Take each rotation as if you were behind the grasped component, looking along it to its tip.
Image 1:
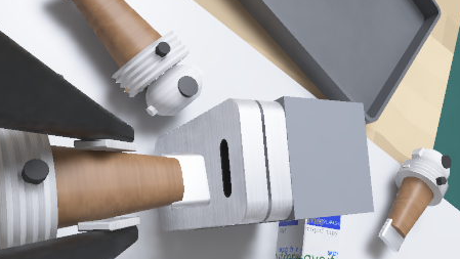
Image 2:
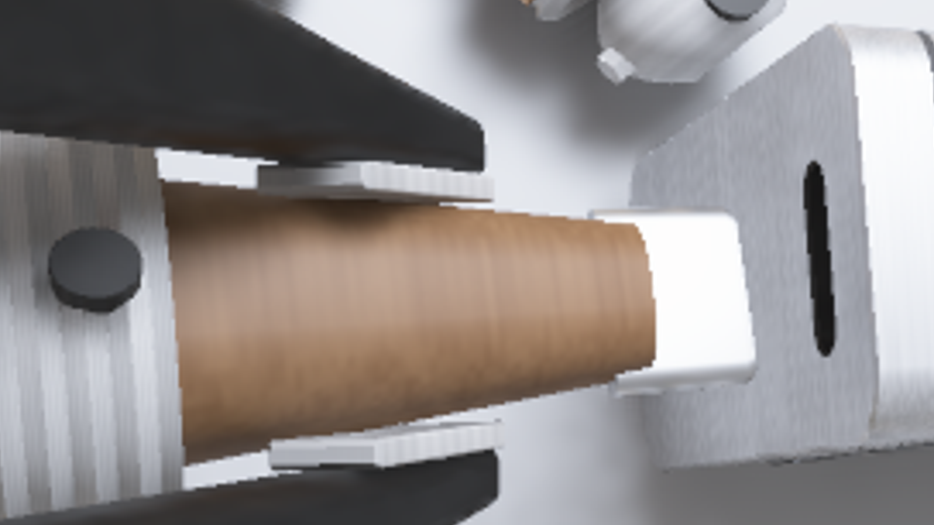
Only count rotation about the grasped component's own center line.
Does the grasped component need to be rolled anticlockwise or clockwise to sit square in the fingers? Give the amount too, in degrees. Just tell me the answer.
14° clockwise
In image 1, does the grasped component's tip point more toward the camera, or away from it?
away
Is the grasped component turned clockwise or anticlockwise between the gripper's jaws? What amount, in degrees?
14° anticlockwise
